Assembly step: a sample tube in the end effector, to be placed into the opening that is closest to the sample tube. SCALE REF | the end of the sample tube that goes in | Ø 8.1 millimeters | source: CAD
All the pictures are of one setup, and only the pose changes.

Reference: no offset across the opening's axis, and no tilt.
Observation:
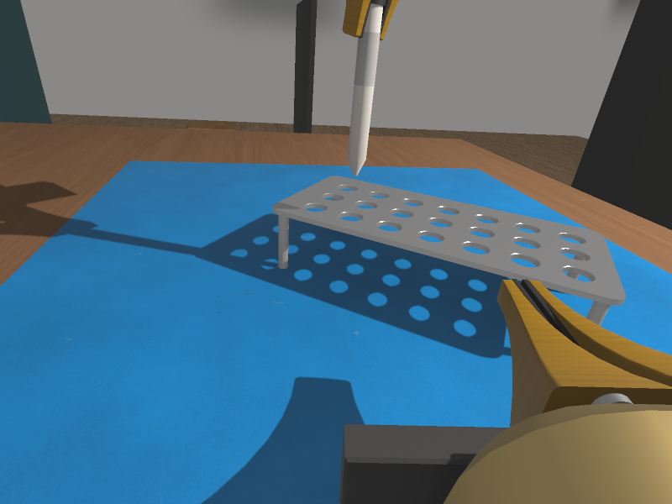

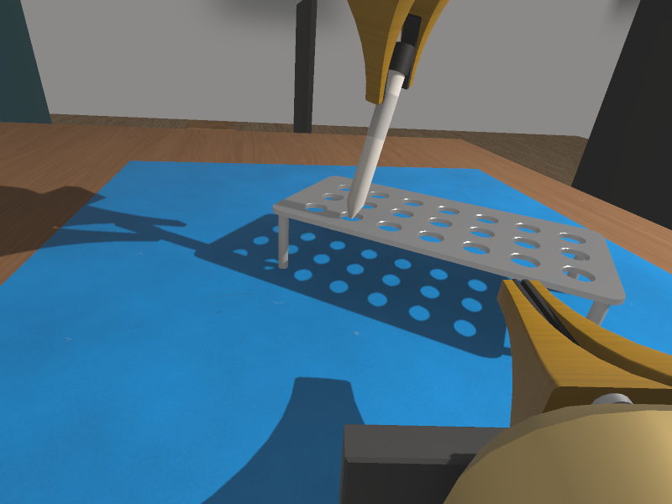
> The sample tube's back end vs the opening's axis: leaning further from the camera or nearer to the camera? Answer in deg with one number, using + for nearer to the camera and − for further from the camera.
-13
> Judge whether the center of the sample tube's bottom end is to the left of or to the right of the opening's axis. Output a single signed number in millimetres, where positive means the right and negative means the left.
-0.1
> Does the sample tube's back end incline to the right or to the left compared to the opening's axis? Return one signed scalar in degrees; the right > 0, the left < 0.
+12
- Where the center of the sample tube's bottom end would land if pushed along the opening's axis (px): (350, 219)

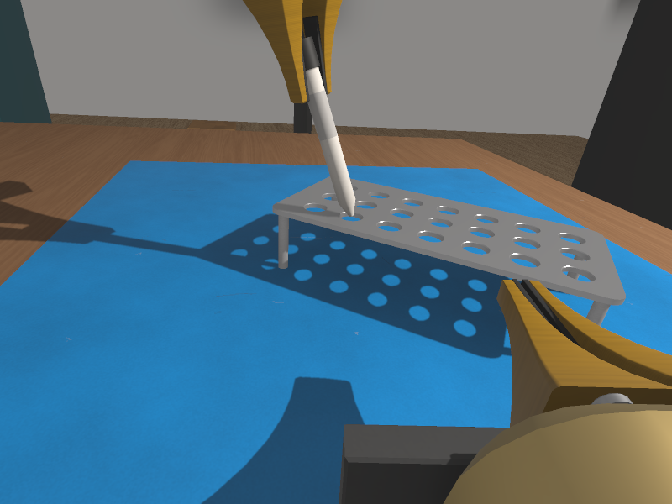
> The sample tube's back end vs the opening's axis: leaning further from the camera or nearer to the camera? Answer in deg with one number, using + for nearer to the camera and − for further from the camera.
-1
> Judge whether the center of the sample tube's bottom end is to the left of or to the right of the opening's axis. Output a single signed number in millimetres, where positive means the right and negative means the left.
+0.2
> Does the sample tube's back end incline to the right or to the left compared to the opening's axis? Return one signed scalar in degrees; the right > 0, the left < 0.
-21
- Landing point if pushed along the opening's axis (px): (351, 216)

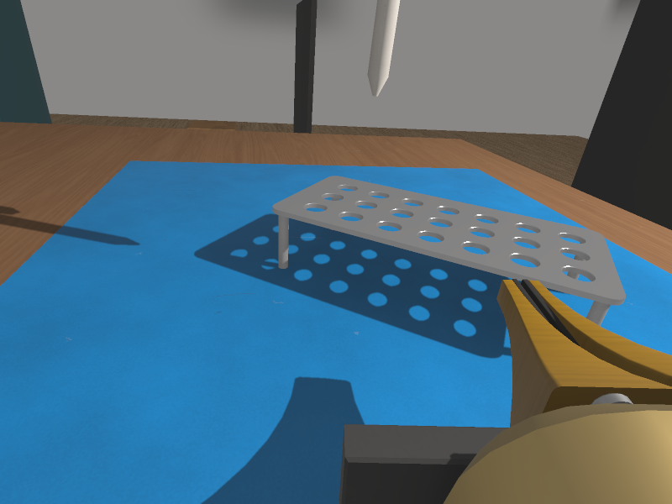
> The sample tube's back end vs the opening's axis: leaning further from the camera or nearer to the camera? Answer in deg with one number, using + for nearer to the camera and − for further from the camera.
-2
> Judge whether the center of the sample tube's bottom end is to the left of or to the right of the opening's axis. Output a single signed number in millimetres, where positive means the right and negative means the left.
+4.8
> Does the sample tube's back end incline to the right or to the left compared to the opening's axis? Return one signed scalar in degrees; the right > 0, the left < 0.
+2
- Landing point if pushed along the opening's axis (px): (360, 219)

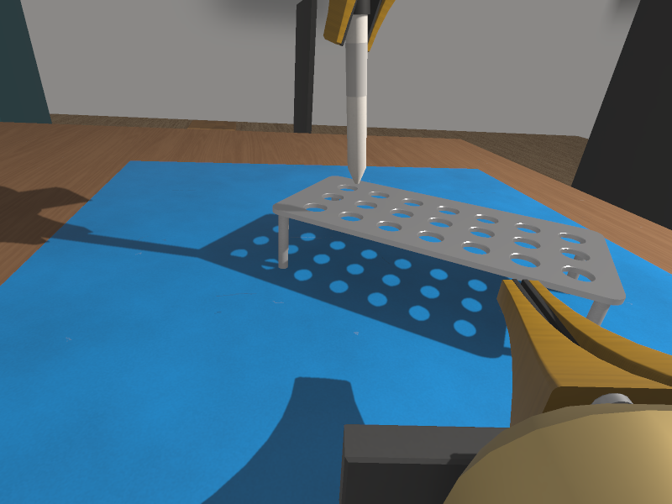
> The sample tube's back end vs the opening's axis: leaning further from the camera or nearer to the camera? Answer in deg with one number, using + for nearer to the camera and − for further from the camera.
+4
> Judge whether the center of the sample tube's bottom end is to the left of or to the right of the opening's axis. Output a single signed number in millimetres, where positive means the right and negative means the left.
+1.2
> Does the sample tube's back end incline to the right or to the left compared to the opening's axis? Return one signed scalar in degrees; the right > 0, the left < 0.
-6
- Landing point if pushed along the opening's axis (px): (353, 217)

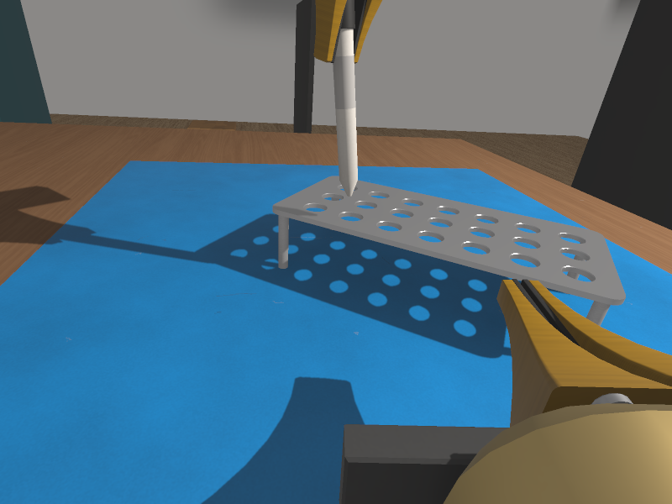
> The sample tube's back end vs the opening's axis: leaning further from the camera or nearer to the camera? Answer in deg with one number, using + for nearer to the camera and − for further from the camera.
0
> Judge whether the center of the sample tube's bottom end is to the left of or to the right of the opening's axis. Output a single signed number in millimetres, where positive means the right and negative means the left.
-1.6
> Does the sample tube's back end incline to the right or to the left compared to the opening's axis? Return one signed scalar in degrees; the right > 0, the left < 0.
-8
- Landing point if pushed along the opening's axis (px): (347, 219)
